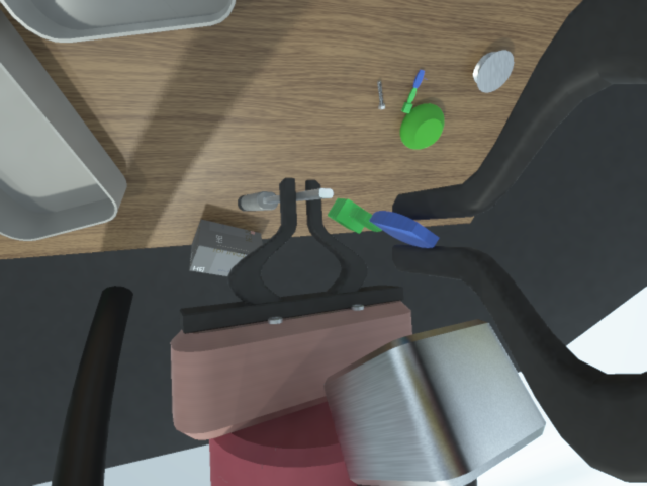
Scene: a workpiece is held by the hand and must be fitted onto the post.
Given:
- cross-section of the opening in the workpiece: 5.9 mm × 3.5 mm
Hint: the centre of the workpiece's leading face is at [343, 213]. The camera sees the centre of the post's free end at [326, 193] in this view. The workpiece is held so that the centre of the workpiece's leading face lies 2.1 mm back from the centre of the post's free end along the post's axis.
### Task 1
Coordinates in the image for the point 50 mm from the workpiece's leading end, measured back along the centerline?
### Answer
[420, 233]

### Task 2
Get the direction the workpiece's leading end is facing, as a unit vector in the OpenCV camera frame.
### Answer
[-0.23, -0.17, 0.96]

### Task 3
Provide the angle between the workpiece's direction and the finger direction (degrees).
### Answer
17.8°

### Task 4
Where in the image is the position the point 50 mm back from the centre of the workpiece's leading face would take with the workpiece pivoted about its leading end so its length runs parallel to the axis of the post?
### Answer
[476, 212]

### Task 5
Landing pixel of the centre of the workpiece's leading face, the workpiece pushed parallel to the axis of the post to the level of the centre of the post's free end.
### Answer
[339, 213]

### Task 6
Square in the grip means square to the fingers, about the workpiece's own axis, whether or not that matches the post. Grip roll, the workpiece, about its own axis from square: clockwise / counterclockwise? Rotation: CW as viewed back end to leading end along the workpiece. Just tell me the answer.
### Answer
Clockwise

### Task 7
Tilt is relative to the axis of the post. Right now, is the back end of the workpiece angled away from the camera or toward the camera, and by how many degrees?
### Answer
Toward the camera, 16.4 degrees

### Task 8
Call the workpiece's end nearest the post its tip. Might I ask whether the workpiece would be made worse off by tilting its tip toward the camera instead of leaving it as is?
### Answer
No

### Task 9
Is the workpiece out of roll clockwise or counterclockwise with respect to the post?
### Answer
Clockwise

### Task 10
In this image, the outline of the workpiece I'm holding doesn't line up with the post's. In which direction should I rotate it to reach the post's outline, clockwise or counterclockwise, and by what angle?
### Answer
Counterclockwise, 29.8°.

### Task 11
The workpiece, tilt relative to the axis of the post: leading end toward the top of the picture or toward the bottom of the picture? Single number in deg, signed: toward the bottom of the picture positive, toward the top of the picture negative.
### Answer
-3.4

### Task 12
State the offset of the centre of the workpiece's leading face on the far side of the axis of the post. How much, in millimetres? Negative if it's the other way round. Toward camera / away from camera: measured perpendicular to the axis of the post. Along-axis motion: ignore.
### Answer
5.1

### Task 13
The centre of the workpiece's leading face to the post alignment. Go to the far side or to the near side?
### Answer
Near side

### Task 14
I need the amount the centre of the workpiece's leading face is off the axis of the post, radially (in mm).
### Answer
9.0 mm
